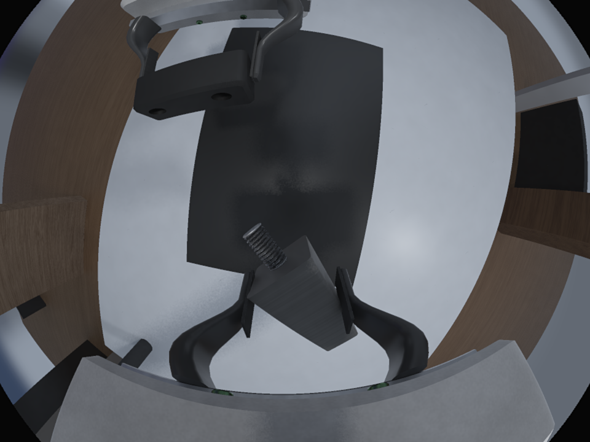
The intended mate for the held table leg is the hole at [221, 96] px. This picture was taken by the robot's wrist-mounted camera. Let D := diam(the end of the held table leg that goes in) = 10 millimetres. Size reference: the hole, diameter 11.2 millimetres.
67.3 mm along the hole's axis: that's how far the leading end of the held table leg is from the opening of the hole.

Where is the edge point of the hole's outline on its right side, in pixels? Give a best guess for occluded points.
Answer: [231, 96]
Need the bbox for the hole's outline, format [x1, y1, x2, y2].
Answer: [211, 92, 231, 100]
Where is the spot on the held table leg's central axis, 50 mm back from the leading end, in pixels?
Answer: [318, 309]
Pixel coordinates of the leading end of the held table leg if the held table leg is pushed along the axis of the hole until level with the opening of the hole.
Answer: [246, 75]
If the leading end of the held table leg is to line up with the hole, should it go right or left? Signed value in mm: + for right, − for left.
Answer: -11.7
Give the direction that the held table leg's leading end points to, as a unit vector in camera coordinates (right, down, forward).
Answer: [-0.59, -0.79, -0.18]
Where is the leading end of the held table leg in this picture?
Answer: [251, 229]
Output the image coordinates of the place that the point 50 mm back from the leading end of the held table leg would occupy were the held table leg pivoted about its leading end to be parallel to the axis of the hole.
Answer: [262, 325]
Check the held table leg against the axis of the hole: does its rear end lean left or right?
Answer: Right
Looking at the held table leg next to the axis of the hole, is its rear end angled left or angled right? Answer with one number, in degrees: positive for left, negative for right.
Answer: -33
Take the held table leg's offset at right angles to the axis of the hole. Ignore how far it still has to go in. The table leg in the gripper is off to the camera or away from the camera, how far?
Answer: To the camera, 23.6 mm.
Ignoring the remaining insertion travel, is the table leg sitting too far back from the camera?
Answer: No.
